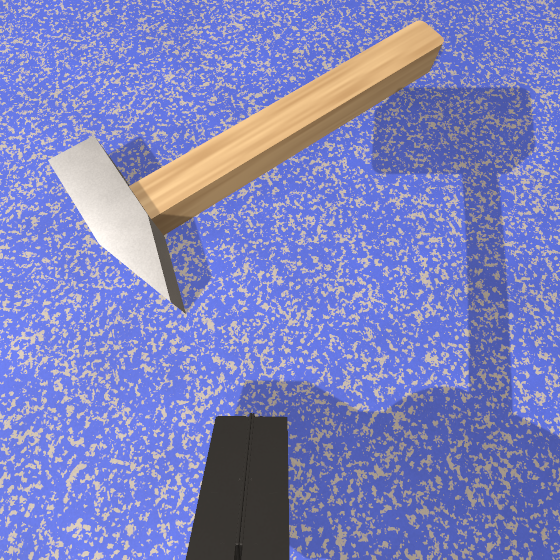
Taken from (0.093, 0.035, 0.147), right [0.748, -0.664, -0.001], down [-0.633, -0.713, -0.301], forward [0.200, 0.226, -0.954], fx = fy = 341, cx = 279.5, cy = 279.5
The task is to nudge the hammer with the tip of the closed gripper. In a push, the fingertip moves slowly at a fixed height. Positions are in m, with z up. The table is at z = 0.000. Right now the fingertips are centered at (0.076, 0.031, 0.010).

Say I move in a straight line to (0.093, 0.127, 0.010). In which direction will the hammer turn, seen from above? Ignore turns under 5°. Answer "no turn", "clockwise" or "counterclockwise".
clockwise

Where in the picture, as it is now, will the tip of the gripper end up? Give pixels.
(142, 224)

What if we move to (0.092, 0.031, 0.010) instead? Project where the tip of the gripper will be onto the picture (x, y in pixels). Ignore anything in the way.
(283, 397)

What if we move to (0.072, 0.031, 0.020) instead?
(241, 440)

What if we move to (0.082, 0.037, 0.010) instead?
(255, 403)

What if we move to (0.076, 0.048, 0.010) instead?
(223, 392)
